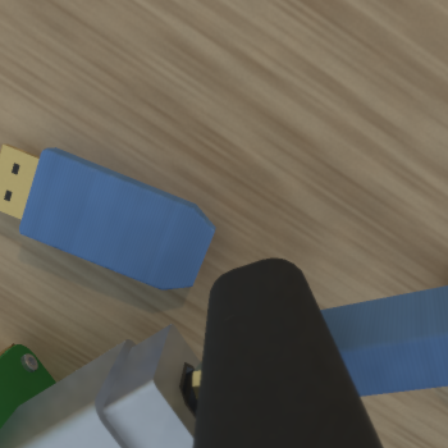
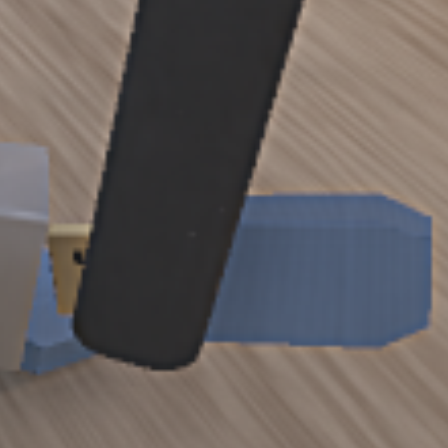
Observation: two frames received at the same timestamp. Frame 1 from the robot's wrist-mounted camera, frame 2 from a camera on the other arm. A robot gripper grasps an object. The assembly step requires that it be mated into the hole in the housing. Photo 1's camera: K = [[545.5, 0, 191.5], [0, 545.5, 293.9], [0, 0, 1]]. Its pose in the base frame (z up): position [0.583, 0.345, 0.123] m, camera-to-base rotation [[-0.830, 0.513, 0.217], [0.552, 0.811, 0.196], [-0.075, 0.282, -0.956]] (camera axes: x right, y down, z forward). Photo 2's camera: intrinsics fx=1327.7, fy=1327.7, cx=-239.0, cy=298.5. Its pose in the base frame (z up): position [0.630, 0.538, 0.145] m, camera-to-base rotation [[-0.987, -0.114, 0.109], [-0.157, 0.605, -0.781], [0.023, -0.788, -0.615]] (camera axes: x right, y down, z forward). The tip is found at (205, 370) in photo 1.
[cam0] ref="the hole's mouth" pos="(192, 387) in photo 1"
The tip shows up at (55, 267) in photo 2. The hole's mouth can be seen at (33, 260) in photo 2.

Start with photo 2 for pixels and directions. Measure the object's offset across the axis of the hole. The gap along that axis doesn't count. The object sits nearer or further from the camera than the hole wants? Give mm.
Further, 1.9 mm.
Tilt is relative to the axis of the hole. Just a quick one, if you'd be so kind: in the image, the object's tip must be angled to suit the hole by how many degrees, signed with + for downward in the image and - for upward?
-5°
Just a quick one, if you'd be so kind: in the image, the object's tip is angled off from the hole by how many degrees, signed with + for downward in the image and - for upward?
+5°
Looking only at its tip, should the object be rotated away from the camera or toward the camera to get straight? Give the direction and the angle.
Toward the camera, 21°
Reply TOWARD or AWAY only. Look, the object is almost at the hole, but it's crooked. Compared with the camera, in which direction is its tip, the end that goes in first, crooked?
AWAY
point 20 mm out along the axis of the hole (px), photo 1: (286, 333)
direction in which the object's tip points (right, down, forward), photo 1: [-0.88, 0.20, 0.43]
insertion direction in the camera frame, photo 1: [-0.83, 0.51, 0.22]
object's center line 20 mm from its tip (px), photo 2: (197, 269)
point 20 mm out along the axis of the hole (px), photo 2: (174, 275)
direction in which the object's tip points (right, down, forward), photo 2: [-0.88, -0.03, 0.47]
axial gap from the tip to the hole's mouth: 3.5 mm
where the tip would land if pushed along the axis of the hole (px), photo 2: (31, 264)
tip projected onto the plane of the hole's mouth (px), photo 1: (189, 379)
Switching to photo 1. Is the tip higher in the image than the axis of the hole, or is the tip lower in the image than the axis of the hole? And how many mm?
1.6 mm higher
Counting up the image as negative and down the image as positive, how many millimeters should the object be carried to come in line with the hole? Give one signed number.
+1.6 mm
